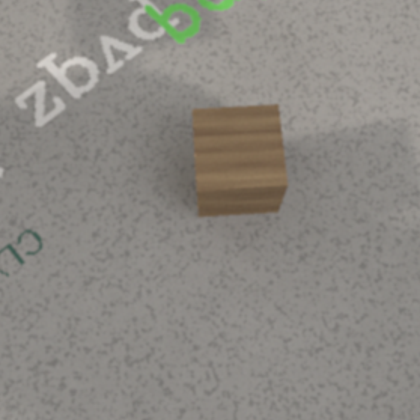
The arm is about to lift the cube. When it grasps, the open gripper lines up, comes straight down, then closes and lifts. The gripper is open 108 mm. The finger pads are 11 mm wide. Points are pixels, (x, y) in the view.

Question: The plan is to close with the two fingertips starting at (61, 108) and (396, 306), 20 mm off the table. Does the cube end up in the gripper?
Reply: No.
